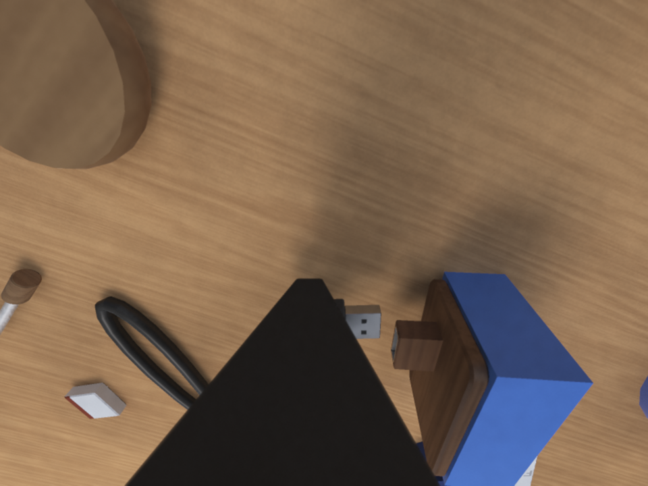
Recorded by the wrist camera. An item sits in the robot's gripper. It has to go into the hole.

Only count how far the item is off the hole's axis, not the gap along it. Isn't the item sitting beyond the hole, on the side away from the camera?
No

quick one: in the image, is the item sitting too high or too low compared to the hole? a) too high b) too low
a

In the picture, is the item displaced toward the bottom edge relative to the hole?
No

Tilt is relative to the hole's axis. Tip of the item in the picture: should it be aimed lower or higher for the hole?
lower
